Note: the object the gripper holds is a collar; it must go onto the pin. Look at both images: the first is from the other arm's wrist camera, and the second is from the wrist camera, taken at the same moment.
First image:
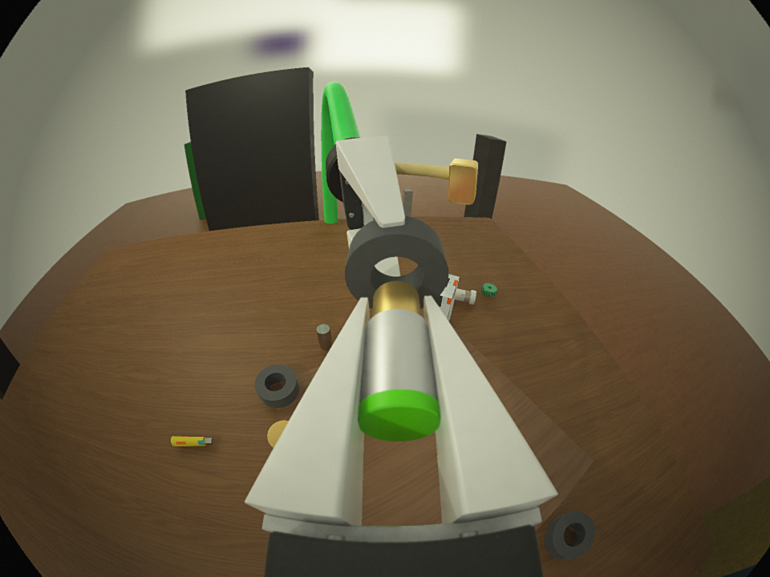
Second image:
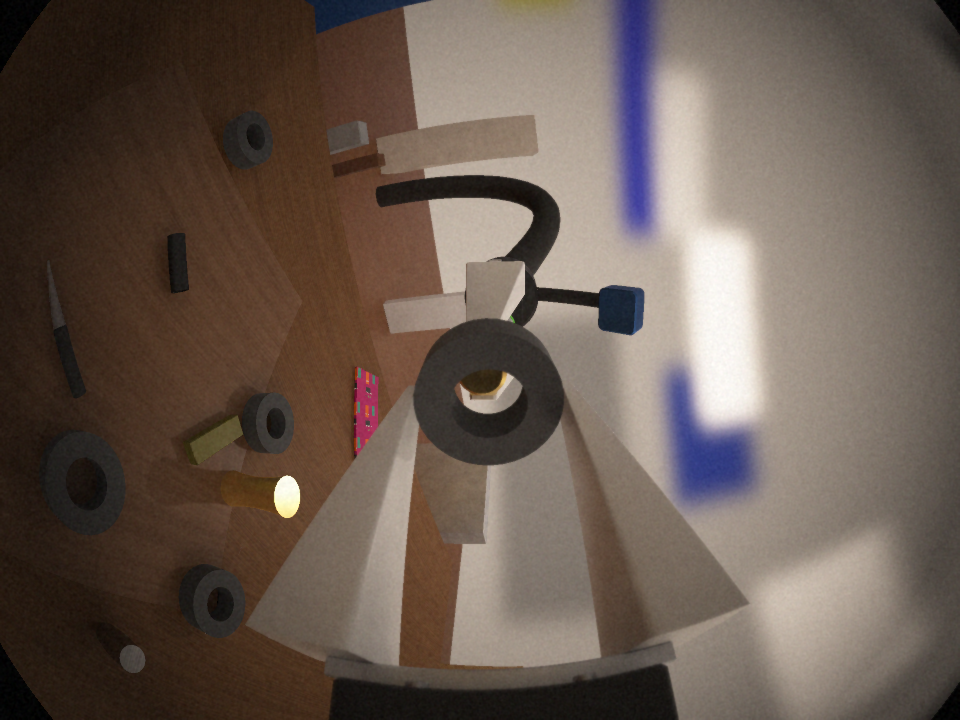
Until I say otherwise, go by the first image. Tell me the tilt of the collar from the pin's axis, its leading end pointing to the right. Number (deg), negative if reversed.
-0.4

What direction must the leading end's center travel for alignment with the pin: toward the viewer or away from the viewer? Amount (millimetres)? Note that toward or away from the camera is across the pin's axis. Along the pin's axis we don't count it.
away, 4.7 mm

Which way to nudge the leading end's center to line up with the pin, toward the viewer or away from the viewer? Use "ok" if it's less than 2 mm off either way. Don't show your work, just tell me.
away

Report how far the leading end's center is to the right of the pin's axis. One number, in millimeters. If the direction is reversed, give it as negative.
+0.7

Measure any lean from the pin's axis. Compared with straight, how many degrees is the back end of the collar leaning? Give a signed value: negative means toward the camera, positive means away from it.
-6.2°

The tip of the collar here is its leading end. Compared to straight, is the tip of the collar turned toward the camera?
No

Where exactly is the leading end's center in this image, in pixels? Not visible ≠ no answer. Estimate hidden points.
(396, 278)

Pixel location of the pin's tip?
(396, 297)

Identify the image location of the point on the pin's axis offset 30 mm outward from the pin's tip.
(395, 268)

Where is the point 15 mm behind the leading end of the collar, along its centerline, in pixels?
(396, 262)

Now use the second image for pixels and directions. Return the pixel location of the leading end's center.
(488, 383)

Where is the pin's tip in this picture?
(480, 374)

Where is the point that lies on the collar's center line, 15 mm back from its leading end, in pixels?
(488, 399)

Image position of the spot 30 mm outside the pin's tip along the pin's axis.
(472, 404)

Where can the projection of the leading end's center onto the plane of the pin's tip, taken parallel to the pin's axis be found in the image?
(490, 373)

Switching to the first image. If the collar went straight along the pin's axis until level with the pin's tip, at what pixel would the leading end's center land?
(397, 290)

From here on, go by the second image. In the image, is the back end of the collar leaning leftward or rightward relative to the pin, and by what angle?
Rightward, 5.9°

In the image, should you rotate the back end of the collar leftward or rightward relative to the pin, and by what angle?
Leftward, 5.9°
